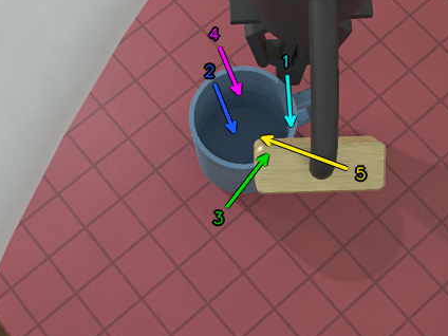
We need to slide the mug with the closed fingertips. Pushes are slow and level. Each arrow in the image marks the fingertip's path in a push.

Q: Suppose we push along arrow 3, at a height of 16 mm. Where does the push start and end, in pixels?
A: From (227, 206) to (266, 155)

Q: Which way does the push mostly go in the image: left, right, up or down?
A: up

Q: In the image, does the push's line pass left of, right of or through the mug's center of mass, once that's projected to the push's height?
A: Right of it

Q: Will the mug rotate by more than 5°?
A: Yes
